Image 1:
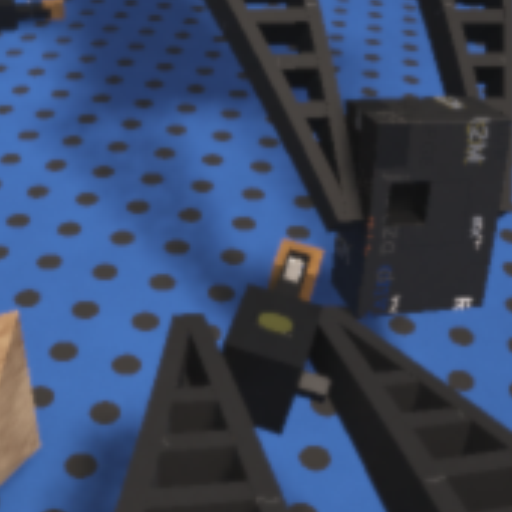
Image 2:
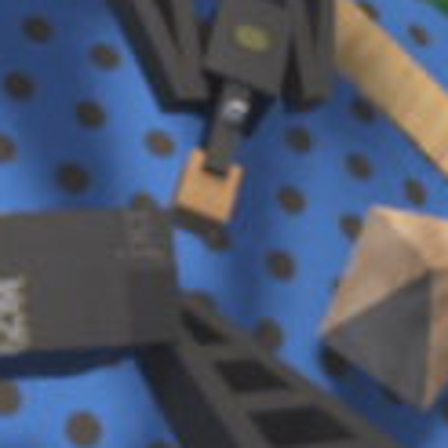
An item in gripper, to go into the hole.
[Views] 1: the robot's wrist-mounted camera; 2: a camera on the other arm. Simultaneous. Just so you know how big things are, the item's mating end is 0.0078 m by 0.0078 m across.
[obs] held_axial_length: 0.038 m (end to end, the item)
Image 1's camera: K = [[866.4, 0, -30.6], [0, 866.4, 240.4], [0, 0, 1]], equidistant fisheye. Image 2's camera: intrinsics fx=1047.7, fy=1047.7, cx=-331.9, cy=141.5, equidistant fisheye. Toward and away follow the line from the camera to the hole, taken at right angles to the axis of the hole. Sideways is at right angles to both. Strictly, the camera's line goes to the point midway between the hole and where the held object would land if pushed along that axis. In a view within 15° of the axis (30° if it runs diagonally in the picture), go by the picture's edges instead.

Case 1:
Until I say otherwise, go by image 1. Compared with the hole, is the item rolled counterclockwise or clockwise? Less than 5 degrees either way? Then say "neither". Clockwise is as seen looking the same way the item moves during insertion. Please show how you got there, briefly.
Across its tip, its midline runs from [278, 255] to [319, 266]
Matched to the hole, that would run from [278, 257] to [319, 264]
So it's rolled about 8° clockwise
Final answer: clockwise
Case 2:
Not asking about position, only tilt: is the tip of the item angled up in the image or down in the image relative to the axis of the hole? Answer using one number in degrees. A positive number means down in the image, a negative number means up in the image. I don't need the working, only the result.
-24
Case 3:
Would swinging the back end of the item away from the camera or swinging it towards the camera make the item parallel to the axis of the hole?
away
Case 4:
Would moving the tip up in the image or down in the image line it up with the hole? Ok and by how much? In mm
up, 22.5 mm
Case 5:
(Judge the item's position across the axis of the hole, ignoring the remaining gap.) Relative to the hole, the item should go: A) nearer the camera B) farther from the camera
B
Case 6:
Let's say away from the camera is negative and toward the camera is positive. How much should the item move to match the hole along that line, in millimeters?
-9.9 mm
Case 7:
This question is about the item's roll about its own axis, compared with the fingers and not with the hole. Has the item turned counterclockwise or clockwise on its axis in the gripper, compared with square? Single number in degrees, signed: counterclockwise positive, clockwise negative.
-5
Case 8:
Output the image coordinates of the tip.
[299, 261]
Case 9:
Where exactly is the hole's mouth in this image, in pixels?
[408, 204]
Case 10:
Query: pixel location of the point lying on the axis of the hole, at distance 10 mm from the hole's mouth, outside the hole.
[431, 225]
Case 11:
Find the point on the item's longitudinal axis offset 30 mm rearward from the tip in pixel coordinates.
[264, 358]
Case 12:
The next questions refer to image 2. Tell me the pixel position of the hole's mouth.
[66, 239]
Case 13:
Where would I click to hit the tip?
[194, 222]
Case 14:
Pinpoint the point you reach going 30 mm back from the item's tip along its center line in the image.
[238, 61]
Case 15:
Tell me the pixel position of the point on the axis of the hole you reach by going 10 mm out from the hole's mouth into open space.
[59, 166]
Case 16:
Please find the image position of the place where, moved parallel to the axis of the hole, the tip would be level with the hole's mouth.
[196, 247]
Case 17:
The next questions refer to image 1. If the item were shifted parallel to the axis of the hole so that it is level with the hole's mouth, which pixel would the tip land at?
[293, 252]
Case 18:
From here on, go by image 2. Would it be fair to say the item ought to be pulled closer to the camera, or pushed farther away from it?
pulled
